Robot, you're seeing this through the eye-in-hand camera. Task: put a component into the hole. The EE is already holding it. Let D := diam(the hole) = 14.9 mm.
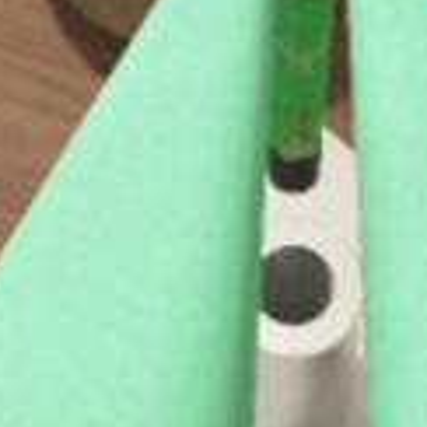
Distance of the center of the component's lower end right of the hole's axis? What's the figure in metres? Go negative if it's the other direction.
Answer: -0.0004

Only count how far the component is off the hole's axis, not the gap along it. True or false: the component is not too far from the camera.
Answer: True

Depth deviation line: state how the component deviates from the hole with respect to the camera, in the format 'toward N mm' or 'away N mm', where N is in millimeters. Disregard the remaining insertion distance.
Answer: toward 3.0 mm
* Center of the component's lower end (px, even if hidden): (293, 173)
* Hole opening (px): (293, 284)
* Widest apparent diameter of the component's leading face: 40 px
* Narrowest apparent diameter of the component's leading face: 36 px
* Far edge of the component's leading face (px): (293, 155)
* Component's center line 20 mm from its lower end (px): (298, 98)
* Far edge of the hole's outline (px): (294, 244)
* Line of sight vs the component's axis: 31°
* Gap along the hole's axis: 0.0412 m
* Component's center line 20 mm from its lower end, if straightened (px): (295, 98)
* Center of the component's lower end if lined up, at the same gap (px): (296, 156)
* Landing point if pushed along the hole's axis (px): (290, 300)
